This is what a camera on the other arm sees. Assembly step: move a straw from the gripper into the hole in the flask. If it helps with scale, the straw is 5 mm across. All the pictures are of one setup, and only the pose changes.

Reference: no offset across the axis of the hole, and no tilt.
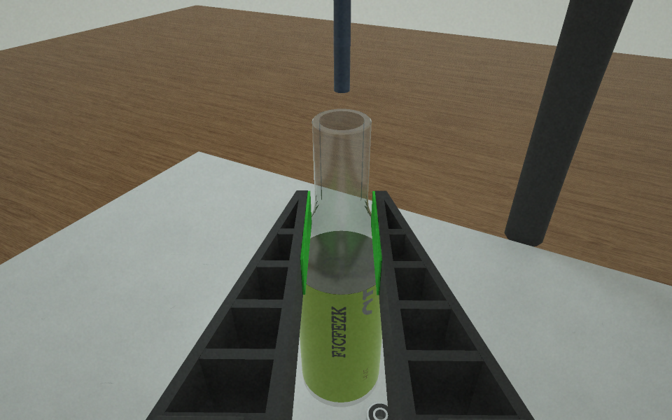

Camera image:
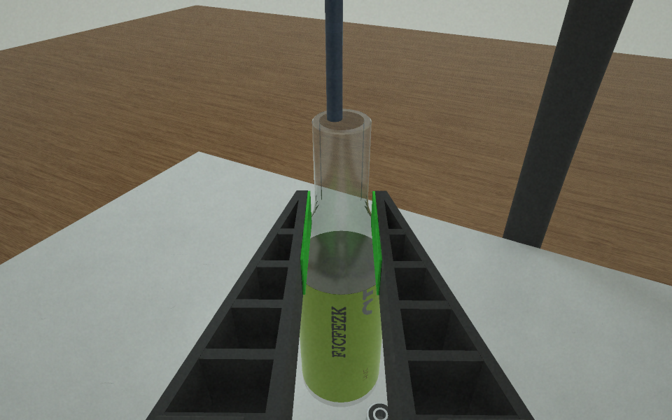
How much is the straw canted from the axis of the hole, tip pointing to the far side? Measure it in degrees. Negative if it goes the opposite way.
0

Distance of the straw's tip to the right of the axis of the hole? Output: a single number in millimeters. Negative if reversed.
-2

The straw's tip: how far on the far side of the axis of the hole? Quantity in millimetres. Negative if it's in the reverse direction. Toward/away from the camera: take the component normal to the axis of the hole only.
-3

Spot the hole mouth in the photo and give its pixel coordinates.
(341, 120)

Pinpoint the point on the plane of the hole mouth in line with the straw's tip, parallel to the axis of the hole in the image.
(334, 124)

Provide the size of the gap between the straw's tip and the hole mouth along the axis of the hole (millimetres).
2 mm

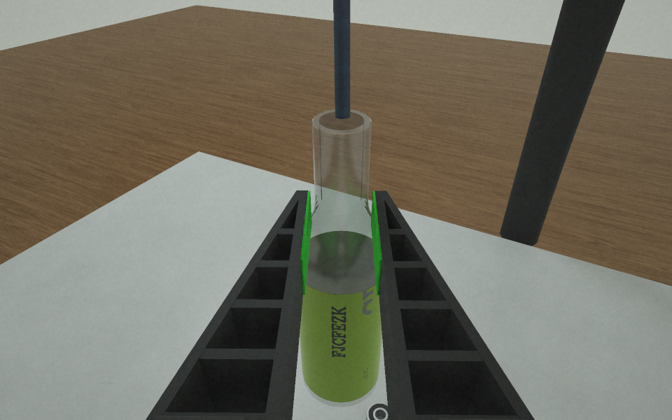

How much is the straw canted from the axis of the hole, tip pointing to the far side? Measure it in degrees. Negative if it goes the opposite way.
-9

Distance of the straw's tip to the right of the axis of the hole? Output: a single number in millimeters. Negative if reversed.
0

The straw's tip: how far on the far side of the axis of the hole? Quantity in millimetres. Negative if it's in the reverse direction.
0

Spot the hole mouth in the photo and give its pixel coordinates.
(341, 120)

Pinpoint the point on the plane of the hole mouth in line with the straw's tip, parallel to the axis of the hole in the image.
(342, 119)

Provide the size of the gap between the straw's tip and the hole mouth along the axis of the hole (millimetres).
1 mm

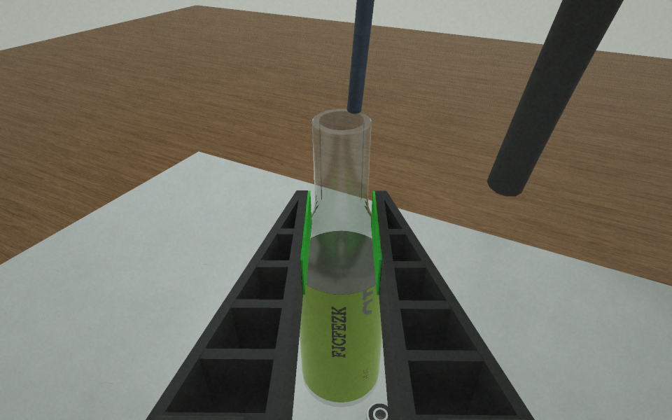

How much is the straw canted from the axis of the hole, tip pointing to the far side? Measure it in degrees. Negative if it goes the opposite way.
10

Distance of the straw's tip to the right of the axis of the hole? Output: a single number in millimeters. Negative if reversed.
4

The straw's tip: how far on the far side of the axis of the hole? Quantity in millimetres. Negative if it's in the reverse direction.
7

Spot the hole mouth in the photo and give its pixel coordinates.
(341, 120)

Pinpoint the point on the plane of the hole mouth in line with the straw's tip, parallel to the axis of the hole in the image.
(354, 111)

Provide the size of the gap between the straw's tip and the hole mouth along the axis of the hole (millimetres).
1 mm

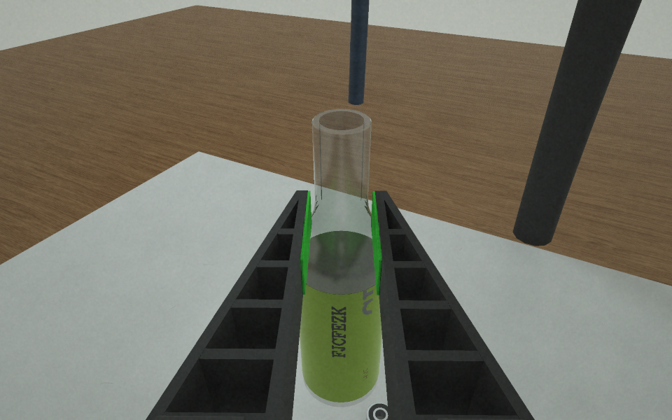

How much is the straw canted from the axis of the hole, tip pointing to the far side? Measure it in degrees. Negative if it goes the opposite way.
2

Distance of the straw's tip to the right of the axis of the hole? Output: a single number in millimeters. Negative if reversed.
4

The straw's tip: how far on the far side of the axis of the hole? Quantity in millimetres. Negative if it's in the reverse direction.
1

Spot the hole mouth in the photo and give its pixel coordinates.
(341, 120)

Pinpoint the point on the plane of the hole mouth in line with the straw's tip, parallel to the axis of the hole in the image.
(355, 118)

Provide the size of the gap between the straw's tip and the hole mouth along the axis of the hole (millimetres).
6 mm

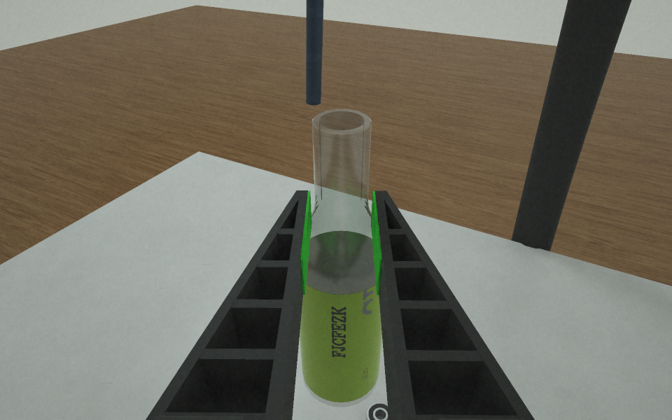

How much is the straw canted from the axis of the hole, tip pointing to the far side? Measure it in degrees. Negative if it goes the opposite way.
3

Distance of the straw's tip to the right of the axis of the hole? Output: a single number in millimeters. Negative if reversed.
-9

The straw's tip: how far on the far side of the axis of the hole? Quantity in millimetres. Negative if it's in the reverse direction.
4

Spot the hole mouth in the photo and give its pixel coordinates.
(341, 120)

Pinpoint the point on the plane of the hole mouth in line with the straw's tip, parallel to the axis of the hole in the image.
(313, 115)

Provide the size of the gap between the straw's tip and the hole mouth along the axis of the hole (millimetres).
5 mm

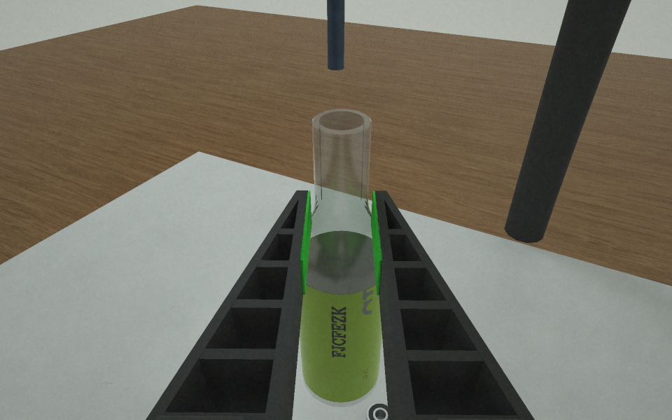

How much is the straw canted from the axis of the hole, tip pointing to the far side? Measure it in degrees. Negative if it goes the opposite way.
0

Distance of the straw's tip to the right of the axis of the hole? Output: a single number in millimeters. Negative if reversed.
-2

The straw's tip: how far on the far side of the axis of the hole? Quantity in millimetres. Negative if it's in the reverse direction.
-1

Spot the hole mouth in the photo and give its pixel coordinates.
(341, 120)

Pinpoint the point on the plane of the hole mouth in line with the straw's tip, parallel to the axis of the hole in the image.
(336, 121)

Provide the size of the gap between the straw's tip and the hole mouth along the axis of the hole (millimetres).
17 mm

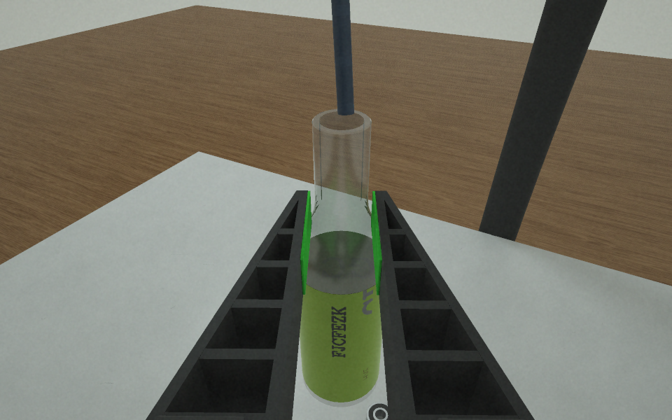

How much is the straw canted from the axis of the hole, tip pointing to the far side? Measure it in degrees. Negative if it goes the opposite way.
-10

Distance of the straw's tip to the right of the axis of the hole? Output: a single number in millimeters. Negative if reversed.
1

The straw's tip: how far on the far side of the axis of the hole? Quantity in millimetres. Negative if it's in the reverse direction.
-11

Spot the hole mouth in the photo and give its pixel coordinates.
(341, 120)

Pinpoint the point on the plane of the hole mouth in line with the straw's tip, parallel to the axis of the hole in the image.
(345, 134)

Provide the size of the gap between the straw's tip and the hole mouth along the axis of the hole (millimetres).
7 mm
